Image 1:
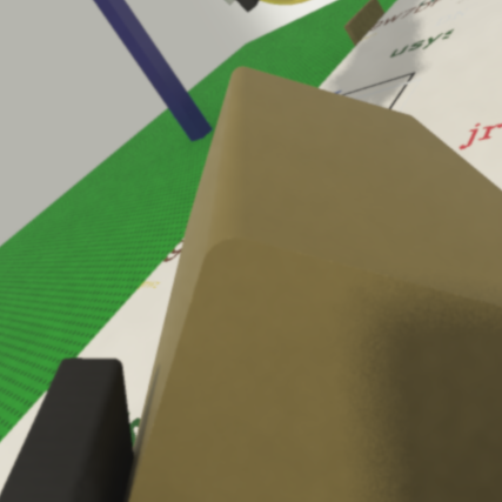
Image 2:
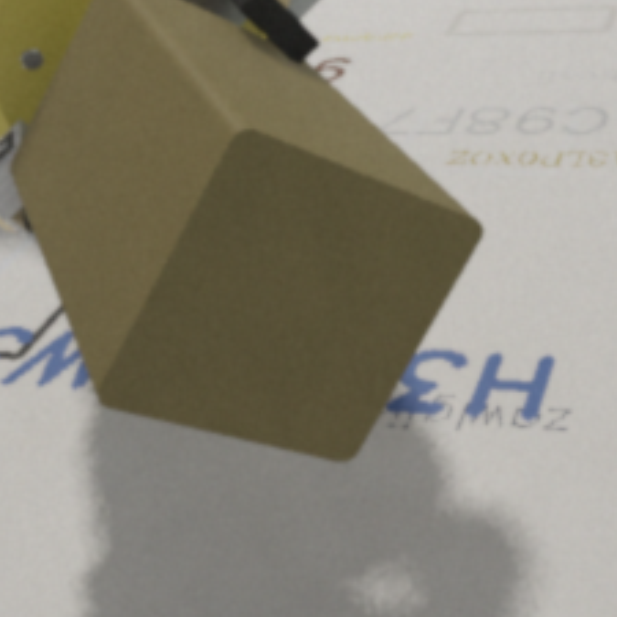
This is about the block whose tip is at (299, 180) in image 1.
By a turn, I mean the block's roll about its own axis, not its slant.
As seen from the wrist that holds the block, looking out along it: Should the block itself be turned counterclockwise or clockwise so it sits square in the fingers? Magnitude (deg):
counterclockwise, 17°

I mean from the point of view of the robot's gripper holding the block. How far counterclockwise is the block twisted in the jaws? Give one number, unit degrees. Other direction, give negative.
-17

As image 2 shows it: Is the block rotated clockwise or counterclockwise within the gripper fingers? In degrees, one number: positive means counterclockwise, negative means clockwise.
17
